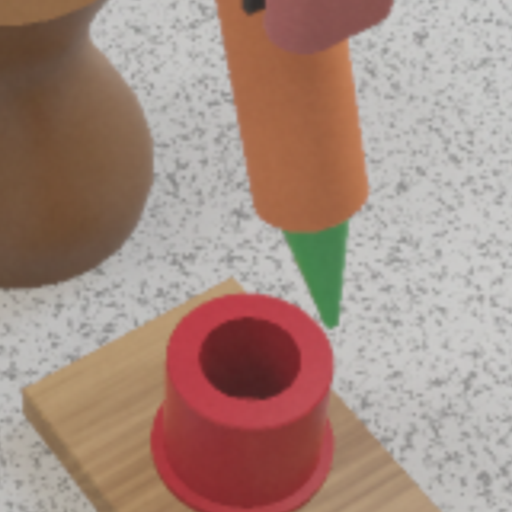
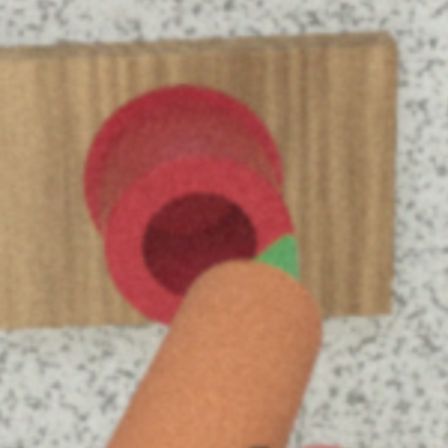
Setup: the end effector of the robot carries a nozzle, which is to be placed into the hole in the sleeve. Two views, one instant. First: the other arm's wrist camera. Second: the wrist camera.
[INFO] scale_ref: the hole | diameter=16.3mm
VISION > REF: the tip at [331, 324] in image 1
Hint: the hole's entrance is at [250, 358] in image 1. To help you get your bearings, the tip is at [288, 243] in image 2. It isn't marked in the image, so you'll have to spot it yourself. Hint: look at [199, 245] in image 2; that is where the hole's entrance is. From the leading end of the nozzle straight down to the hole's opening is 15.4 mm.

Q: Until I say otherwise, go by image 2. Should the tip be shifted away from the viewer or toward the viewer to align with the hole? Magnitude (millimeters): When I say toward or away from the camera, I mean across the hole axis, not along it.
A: Away, 4 mm
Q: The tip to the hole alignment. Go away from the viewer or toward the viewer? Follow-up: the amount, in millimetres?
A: Away, 4 mm
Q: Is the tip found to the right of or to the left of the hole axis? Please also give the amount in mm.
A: Right, 11 mm
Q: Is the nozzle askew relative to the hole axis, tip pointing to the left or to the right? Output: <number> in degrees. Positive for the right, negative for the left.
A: 19
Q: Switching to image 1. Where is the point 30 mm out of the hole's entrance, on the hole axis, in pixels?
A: [261, 240]
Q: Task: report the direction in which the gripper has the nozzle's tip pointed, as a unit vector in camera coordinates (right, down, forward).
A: [0.22, 0.78, 0.59]
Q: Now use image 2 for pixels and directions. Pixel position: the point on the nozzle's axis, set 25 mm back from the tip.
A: [249, 330]
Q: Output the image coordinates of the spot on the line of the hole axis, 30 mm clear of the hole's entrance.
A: [225, 345]
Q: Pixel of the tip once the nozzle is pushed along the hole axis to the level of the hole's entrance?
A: [270, 197]
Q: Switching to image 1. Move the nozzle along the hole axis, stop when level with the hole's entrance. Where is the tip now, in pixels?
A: [322, 381]
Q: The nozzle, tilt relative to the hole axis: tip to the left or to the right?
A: Right
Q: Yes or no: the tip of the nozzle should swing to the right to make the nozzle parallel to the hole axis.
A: No
